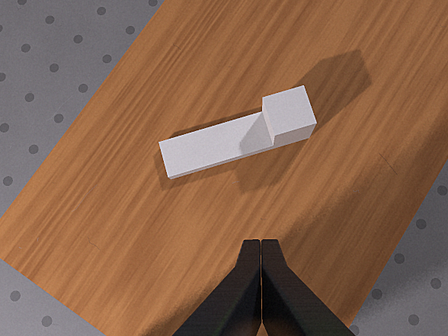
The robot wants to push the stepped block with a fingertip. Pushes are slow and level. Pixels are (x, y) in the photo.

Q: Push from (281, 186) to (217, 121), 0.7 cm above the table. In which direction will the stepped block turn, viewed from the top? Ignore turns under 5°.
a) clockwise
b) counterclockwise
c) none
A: a
